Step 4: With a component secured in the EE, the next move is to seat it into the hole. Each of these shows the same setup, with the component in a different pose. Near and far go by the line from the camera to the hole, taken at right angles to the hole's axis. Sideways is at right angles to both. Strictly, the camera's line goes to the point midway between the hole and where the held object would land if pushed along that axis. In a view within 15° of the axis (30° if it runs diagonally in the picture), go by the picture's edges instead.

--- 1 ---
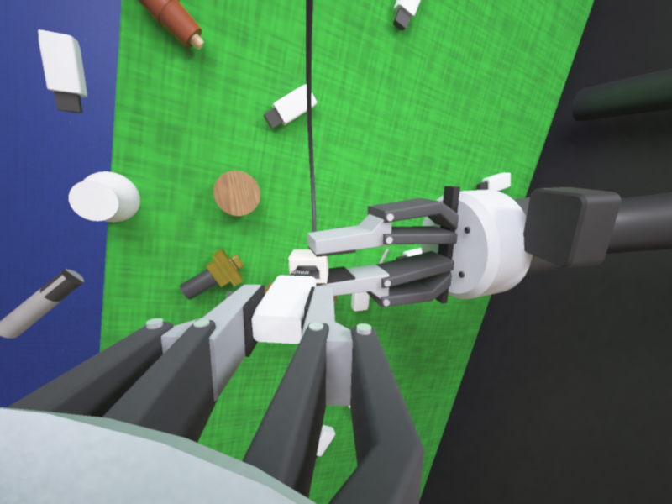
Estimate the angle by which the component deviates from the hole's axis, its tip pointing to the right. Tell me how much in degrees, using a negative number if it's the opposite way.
+2
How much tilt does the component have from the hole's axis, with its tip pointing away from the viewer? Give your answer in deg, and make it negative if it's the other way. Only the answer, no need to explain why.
-1
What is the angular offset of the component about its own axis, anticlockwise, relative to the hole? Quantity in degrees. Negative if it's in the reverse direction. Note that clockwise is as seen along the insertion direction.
-2
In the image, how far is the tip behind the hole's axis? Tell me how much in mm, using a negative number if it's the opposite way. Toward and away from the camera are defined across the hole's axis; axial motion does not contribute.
+1.6

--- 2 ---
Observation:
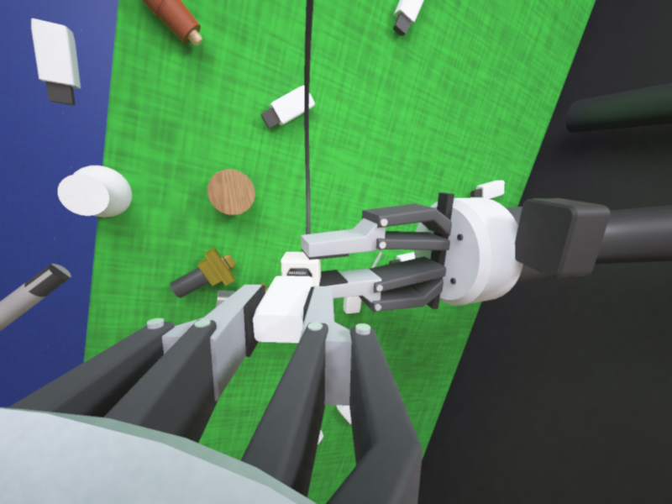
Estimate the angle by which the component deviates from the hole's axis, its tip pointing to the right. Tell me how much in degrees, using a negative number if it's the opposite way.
0
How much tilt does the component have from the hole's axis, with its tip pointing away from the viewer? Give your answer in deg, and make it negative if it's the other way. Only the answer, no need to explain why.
0
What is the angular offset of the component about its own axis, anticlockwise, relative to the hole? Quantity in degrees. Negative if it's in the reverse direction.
0
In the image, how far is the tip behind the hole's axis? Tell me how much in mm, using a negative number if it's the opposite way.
0.0

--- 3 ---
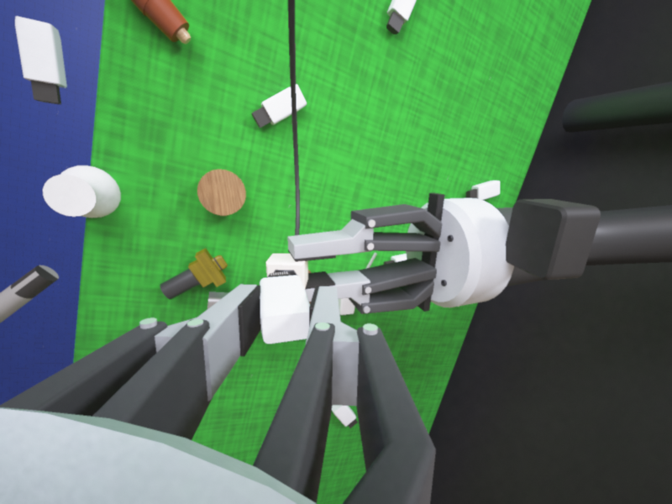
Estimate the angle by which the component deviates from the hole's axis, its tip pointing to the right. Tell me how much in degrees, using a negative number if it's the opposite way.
-14
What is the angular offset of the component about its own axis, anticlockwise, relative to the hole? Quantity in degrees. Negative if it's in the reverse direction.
0

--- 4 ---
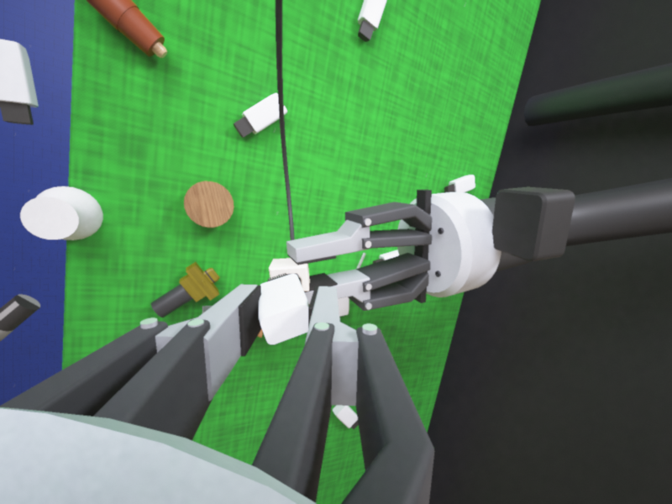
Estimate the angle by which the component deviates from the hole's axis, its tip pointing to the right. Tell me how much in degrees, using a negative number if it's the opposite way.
-10
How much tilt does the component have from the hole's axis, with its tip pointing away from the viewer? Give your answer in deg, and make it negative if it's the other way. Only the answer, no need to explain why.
+6
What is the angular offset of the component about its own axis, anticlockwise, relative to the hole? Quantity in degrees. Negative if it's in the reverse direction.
+11

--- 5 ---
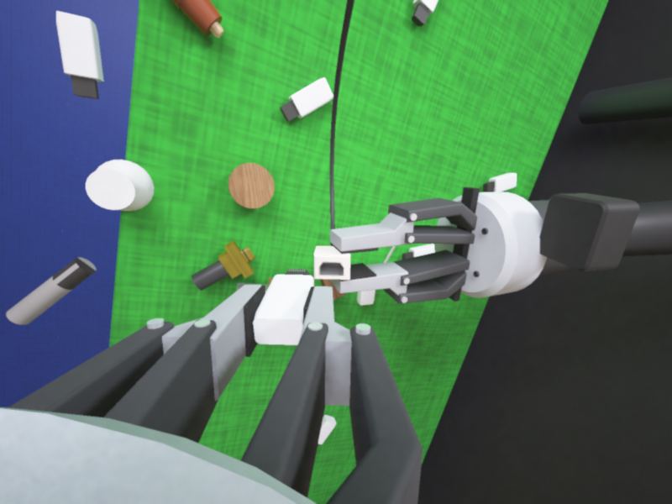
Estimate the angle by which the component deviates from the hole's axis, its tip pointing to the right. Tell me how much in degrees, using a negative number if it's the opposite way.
0
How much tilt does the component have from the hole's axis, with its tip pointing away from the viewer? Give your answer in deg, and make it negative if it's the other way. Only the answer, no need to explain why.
-2
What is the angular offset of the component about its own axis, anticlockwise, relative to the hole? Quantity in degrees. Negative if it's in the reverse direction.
0
